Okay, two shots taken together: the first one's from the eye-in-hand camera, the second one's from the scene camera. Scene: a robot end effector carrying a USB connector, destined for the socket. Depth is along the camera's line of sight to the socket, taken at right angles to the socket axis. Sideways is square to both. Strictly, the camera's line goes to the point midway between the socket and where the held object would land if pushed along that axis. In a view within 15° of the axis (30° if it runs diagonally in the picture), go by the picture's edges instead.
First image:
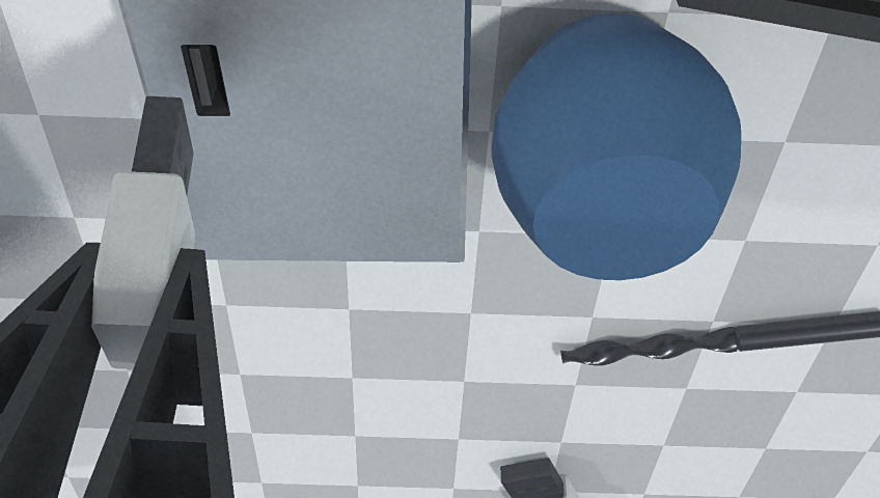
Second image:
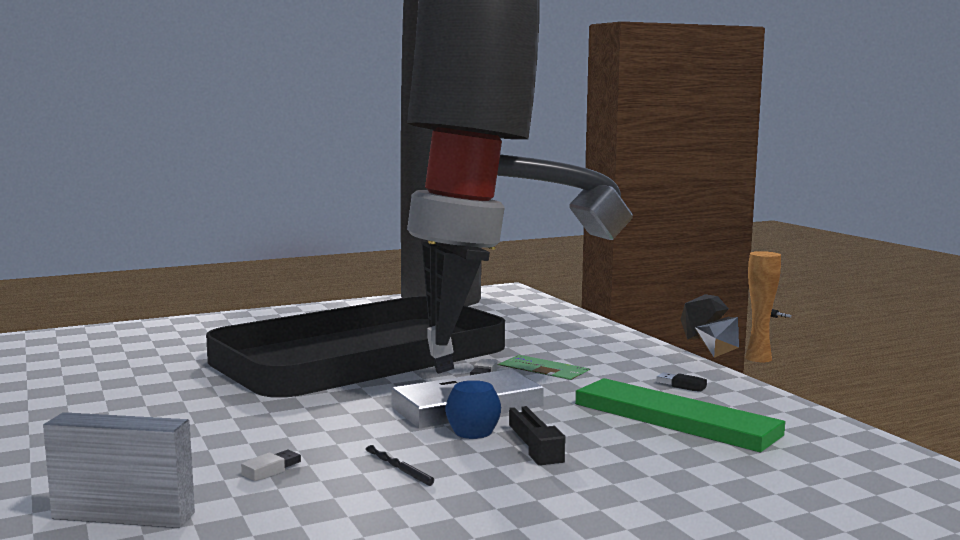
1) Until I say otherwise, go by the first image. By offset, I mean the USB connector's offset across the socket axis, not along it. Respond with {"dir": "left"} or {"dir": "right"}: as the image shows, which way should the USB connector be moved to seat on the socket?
{"dir": "right"}
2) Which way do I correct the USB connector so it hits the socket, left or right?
right
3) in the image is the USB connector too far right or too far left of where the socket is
too far left
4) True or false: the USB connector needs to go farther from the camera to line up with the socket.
False
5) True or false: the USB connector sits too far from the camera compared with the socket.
True
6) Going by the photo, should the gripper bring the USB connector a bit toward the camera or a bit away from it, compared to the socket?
A bit toward the camera, 1.9 mm.
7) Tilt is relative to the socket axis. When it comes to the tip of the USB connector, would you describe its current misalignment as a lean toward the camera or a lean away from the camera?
Toward
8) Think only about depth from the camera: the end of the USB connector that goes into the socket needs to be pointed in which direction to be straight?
Away from the camera
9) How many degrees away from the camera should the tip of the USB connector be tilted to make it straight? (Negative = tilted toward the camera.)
10°
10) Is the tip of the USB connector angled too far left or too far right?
Too far left
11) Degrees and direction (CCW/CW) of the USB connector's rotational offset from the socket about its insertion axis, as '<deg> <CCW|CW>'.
5 CW
